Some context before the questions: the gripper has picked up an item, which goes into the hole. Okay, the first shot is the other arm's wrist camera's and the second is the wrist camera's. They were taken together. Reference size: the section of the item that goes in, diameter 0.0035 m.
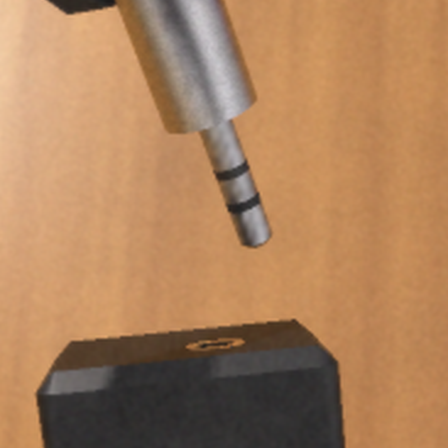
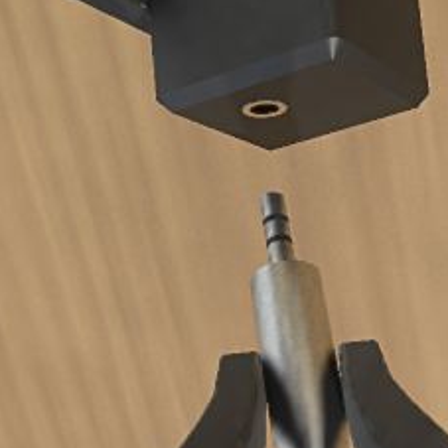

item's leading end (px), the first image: [258, 242]
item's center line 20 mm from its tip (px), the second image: [291, 319]
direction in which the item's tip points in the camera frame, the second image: [-0.18, -0.86, 0.47]
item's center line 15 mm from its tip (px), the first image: [207, 102]
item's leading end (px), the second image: [271, 197]
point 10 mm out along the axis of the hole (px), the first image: [203, 241]
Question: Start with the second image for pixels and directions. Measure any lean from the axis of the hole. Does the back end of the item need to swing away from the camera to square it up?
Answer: Yes
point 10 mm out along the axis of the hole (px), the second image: [271, 183]
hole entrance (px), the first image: [214, 344]
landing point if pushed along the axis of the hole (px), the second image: [265, 134]
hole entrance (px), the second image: [264, 108]
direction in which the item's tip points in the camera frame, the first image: [0.31, 0.79, 0.54]
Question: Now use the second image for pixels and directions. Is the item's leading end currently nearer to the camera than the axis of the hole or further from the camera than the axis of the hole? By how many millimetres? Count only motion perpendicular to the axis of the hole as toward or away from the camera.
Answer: 10.0 mm further
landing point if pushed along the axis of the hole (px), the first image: [266, 329]
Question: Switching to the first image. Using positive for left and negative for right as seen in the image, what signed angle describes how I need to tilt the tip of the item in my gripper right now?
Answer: 14°
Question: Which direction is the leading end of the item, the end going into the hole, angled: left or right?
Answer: right
